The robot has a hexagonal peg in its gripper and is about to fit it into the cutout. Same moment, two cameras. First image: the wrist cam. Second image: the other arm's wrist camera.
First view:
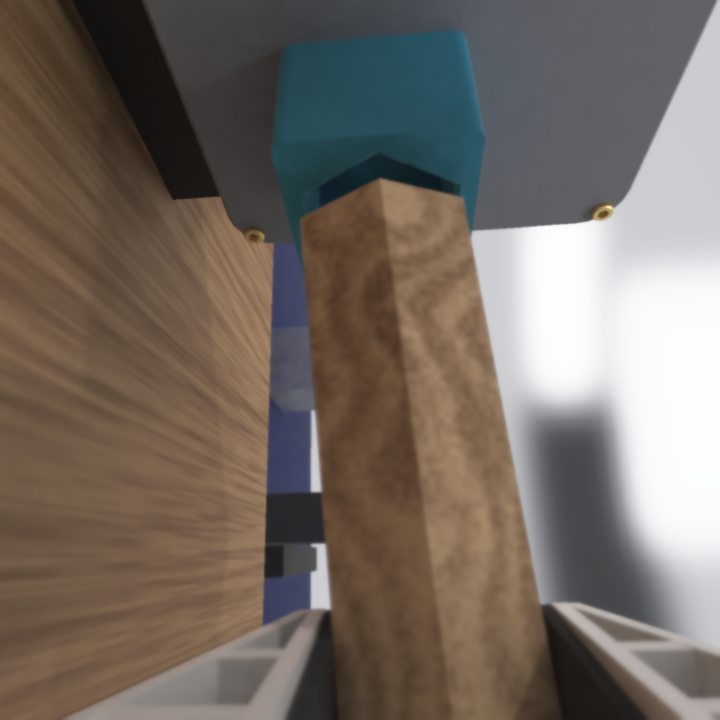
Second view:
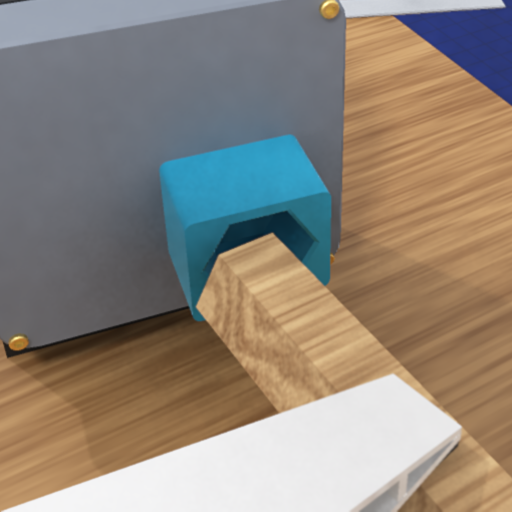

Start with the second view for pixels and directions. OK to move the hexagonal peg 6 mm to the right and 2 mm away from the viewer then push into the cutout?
Not yet. Tilt the hexagonal peg's tail end 12° to the left, pivoting on its tip. Then make that move, and guide it straight in.
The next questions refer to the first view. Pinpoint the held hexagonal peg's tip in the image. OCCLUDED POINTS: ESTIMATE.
(381, 229)
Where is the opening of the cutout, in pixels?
(381, 222)
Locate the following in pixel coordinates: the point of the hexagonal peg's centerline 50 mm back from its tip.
(422, 534)
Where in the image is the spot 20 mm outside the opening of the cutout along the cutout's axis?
(385, 310)
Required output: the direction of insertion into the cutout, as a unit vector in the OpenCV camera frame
[-0.02, -0.87, 0.49]
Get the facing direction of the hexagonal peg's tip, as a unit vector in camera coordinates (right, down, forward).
[-0.10, -0.94, 0.31]
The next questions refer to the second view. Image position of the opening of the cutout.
(261, 257)
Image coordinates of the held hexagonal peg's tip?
(248, 282)
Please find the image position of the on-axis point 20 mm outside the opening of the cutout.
(287, 310)
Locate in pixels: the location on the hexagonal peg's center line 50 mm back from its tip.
(359, 409)
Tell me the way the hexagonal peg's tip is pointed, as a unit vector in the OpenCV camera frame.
[-0.56, -0.44, 0.70]
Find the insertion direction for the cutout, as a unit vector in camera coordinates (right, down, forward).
[-0.38, -0.55, 0.74]
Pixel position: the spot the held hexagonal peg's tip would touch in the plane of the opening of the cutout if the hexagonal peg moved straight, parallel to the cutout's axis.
(239, 263)
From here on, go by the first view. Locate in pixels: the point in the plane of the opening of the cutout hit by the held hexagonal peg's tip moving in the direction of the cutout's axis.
(380, 198)
